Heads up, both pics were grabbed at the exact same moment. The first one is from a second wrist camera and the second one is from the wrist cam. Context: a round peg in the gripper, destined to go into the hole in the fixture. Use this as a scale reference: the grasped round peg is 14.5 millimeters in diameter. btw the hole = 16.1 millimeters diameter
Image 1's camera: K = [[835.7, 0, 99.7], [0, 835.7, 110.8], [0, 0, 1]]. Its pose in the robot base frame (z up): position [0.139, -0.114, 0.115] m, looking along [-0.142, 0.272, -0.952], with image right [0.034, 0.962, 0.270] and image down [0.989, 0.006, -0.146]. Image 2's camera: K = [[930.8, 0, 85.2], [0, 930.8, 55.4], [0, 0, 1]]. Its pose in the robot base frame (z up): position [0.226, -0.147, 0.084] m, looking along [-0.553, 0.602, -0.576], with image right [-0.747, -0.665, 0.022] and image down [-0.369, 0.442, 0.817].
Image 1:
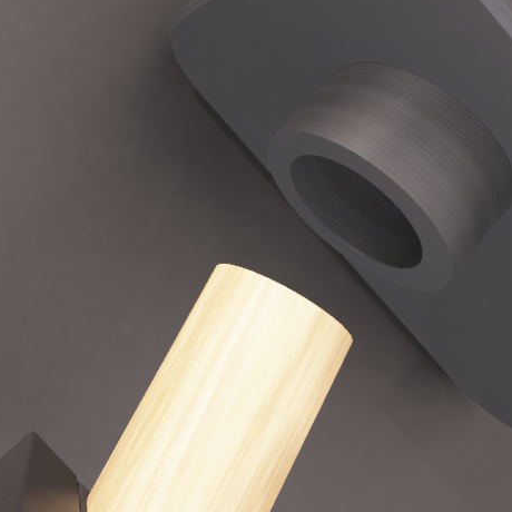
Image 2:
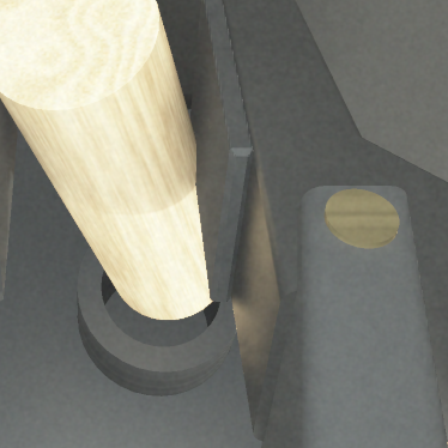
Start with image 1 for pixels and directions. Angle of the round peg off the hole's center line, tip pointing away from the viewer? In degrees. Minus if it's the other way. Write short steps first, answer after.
If it were straight, the round peg would be seen about 74° from end-on
It's seen about 78° from end-on
Its back end leans 78 - 74 = 4° away from the viewer, so its tip points toward the viewer
Answer: -4

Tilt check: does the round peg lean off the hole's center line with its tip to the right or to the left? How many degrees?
left, 13 deg

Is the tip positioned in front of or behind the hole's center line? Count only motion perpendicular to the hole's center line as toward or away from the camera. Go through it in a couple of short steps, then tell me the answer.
Image 1: tip at [281, 304], hole at [352, 212]
Image 2: tip at [169, 261], hole at [161, 287]
Let g be the gap along the axis, d the offset away from image 1's camera, and s the offset to the right in image 1
s ≈ 0.7 mm
In image 1 it looks 11.2 mm out along the axis: 0.91 g + 0.41 d = 11.2
In image 2 it looks 0.4 mm across the axis (right is positive): -0.59 d - 0.81 s = 0.4
Solving: g = 13.0 mm, d = -1.6 mm
Answer: in front
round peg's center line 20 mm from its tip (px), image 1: [181, 497]
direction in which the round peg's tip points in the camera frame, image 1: [0.52, -0.80, 0.29]
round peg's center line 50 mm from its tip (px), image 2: [68, 31]
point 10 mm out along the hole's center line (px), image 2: [166, 257]
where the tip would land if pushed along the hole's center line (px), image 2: [162, 300]
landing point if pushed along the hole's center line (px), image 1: [362, 212]

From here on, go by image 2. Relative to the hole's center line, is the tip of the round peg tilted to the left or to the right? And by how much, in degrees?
right, 13 deg

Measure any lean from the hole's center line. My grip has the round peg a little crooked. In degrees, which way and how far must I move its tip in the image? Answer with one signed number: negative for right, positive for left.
13°
